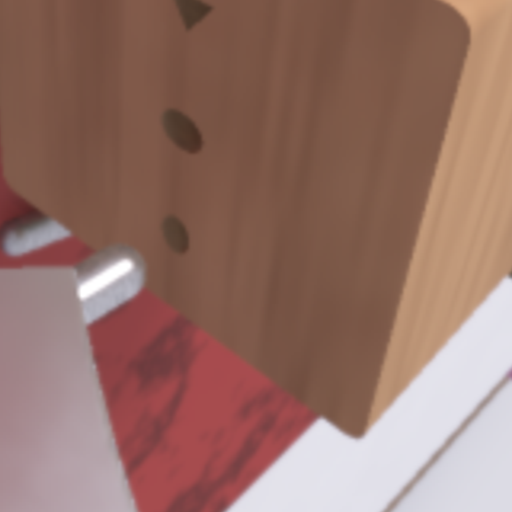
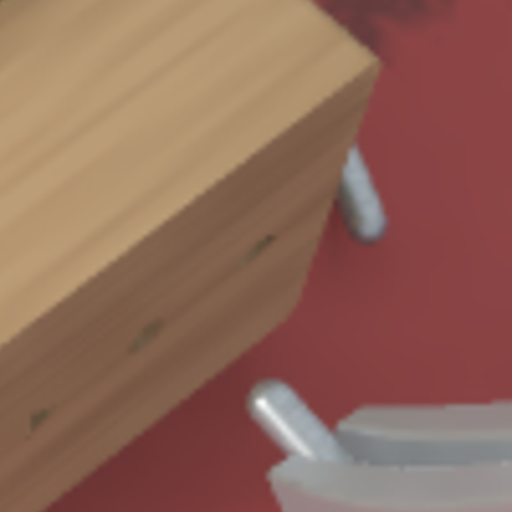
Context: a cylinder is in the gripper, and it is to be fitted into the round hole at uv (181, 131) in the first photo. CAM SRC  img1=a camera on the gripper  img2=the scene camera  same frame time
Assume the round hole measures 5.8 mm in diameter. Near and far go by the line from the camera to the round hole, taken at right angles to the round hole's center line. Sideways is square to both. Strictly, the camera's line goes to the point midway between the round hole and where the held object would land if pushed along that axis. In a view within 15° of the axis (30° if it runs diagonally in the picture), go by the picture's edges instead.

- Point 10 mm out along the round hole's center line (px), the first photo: (121, 182)
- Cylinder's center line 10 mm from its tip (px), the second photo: (312, 448)
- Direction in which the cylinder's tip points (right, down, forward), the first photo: [0.83, -0.43, 0.35]
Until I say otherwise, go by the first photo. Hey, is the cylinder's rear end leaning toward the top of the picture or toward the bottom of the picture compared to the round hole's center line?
Up
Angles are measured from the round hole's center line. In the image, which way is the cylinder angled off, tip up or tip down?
Tip down
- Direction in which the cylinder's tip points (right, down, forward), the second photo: [-0.64, -0.75, 0.19]
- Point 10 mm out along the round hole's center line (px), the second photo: (206, 388)
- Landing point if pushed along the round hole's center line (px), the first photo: (237, 170)
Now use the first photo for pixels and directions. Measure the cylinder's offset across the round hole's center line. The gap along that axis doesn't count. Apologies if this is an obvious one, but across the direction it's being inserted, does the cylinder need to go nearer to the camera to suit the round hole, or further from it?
further
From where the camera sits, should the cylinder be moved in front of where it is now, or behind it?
behind
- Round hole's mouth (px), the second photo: (148, 334)
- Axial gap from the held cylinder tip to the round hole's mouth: 15.9 mm
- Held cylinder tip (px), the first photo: (139, 258)
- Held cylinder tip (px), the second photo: (255, 385)
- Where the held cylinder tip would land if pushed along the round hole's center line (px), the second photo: (161, 298)
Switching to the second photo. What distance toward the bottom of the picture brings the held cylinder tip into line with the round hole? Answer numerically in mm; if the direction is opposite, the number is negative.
4.2
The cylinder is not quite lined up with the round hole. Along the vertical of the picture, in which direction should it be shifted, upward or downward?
Downward
